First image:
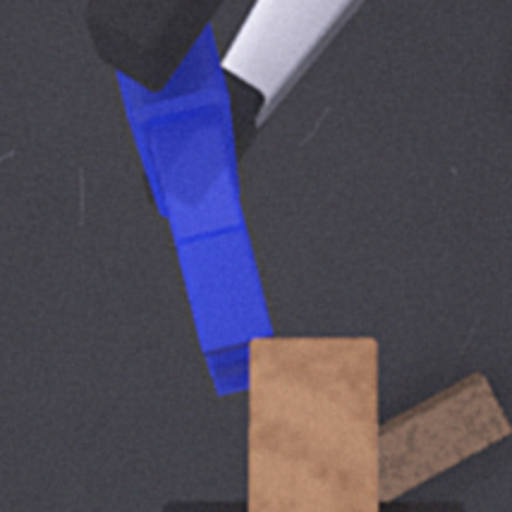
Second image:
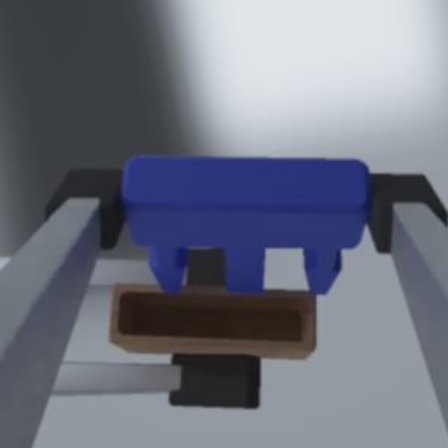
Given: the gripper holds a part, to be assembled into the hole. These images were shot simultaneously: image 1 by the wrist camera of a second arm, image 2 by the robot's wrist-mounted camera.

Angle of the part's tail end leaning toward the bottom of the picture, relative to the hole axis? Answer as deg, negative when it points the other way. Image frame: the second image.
-14

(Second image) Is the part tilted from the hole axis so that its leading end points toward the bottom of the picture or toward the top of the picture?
down

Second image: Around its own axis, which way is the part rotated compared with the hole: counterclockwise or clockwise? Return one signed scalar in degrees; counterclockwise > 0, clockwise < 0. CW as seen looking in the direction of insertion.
1

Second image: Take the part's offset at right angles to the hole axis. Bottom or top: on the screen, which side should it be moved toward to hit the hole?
bottom

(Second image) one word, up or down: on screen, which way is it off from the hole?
up
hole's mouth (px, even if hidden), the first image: (313, 370)
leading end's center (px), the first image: (243, 368)
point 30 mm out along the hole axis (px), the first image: (313, 94)
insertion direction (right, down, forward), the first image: [0.00, 1.00, -0.09]
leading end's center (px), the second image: (245, 276)
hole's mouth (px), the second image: (213, 316)
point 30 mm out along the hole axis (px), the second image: (206, 295)
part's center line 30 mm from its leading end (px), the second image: (245, 205)
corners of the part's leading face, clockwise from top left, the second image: (164, 258), (326, 261), (328, 295), (161, 292)
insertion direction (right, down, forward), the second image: [0.02, 0.31, 0.95]
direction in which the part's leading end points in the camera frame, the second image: [0.01, 0.53, 0.85]
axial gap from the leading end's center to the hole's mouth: 1 mm
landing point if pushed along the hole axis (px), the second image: (245, 277)
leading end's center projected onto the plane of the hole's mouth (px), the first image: (243, 378)
